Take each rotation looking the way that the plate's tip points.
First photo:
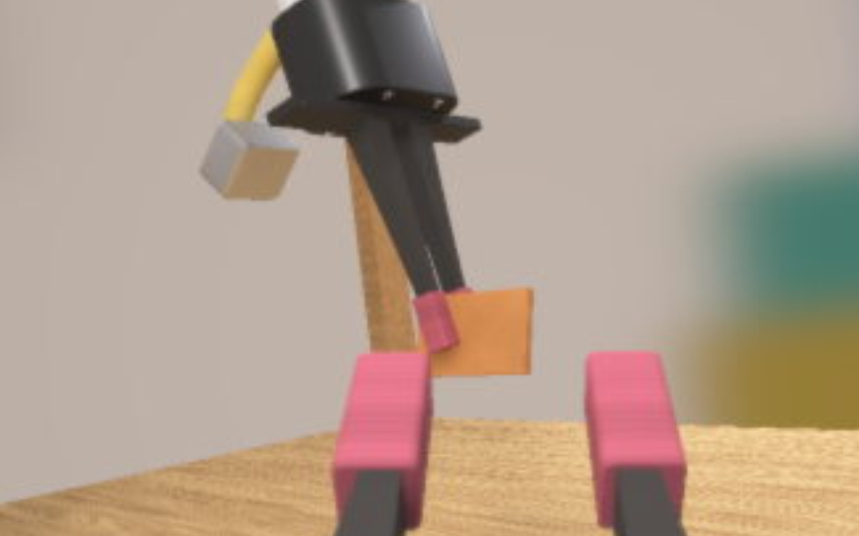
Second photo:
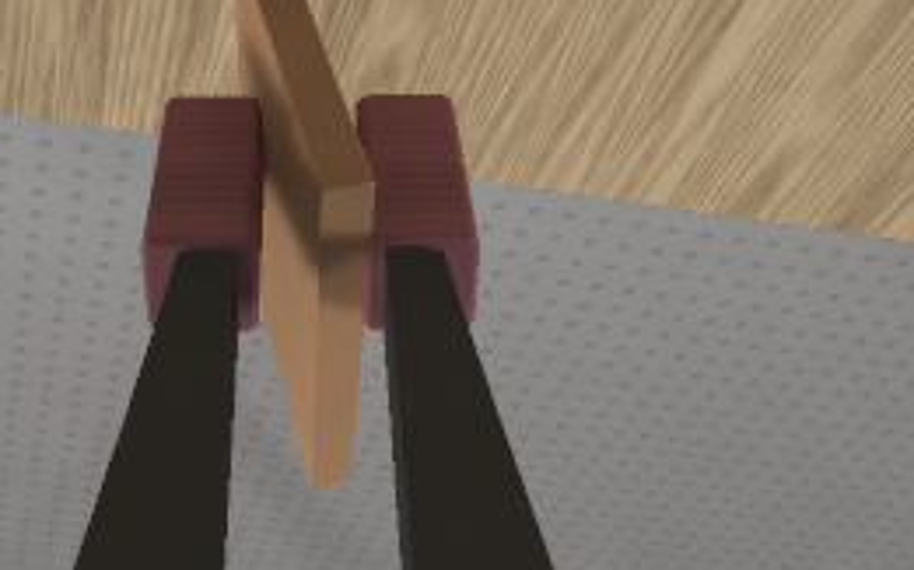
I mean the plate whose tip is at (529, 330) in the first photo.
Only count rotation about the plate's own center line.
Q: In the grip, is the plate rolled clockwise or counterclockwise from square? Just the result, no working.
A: Counterclockwise
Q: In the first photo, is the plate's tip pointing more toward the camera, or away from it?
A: Toward
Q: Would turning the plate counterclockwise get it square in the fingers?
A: No
